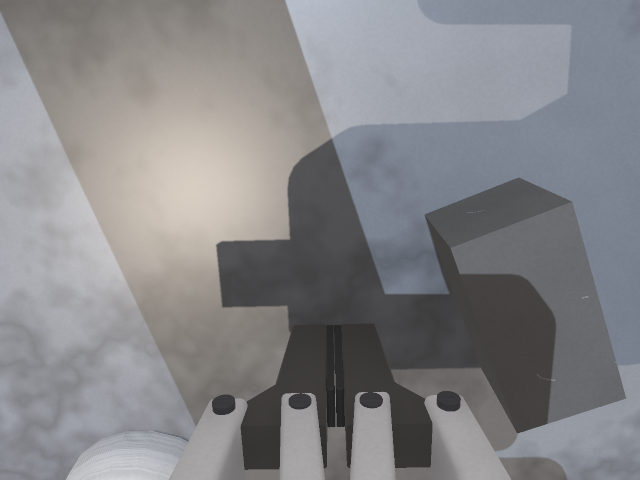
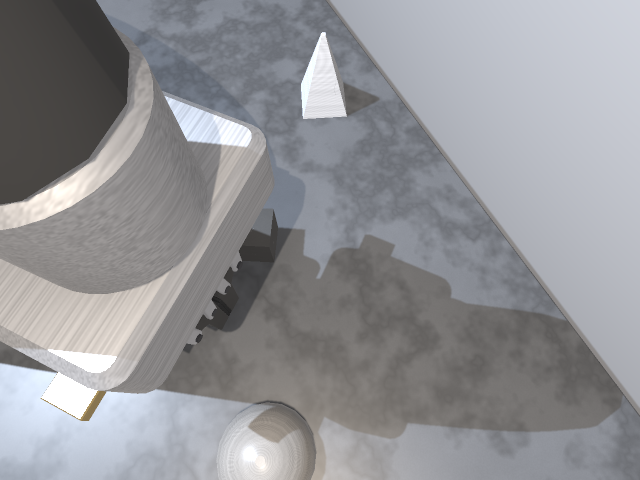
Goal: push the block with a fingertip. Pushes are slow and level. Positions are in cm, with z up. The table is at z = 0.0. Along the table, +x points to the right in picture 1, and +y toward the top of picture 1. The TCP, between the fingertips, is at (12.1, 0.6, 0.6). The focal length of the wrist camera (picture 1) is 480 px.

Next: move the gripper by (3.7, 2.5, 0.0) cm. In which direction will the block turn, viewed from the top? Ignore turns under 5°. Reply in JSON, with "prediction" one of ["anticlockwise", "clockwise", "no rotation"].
{"prediction": "clockwise"}

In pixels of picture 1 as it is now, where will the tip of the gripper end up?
(476, 254)

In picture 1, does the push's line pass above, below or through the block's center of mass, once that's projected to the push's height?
Above it

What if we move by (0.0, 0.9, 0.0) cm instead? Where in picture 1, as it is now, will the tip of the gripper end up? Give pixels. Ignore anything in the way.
(334, 311)

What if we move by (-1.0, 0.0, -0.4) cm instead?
(299, 333)

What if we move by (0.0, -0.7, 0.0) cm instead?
(333, 363)
